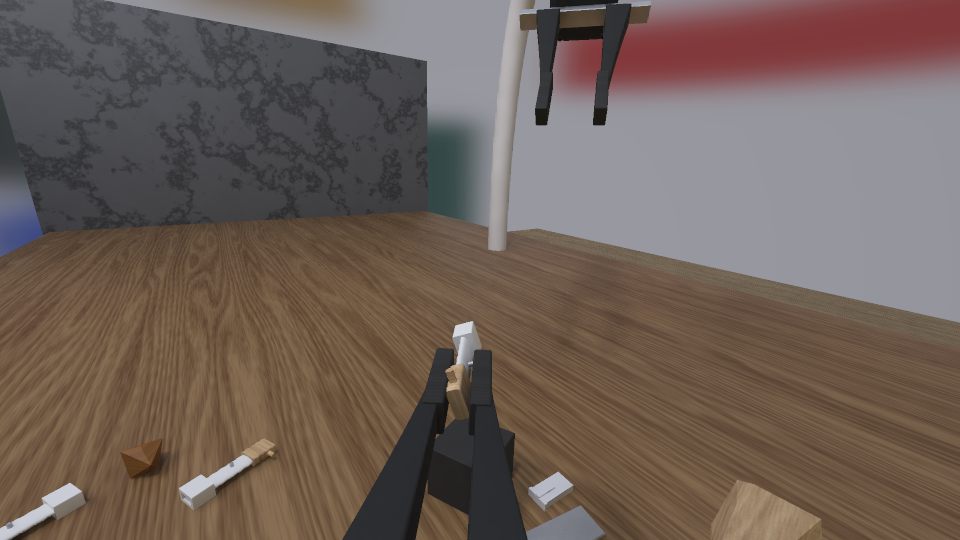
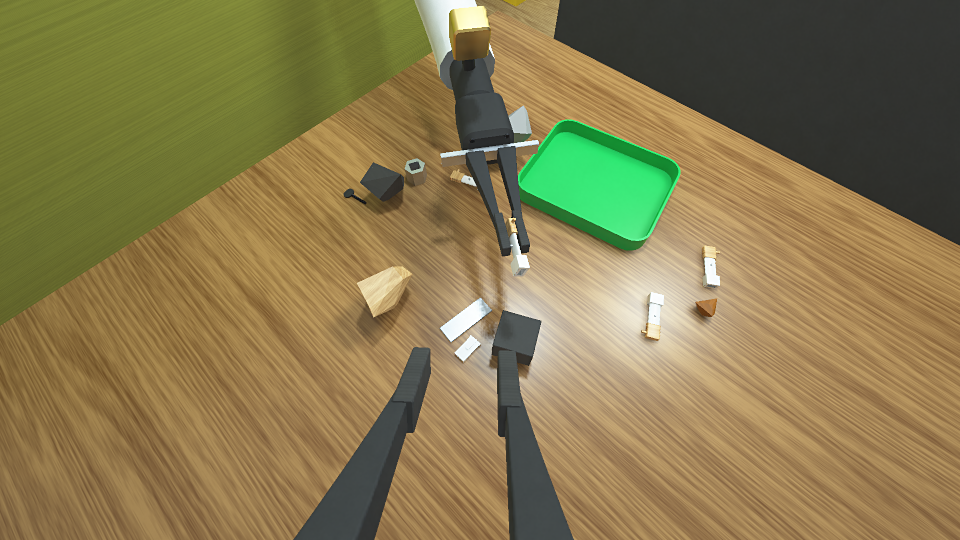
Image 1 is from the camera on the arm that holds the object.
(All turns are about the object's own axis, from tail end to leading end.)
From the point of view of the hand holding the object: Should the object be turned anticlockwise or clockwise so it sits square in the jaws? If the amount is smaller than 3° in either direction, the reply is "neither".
Clockwise
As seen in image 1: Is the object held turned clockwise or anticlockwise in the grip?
Anticlockwise
